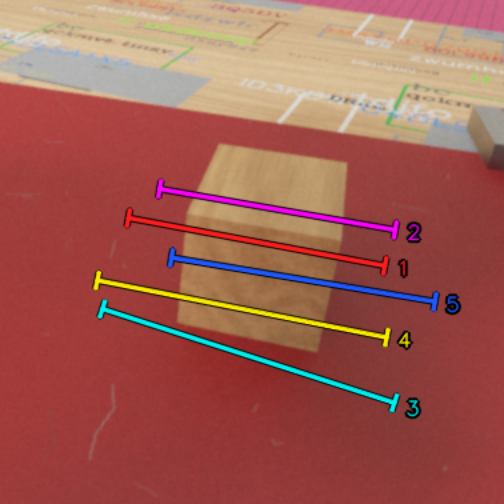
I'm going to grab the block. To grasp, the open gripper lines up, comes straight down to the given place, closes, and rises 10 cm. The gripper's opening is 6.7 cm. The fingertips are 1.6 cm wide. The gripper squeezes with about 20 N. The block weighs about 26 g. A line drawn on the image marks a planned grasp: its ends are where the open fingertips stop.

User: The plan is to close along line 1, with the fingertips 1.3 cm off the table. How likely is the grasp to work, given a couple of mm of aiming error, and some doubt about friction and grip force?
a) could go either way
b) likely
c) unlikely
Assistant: b
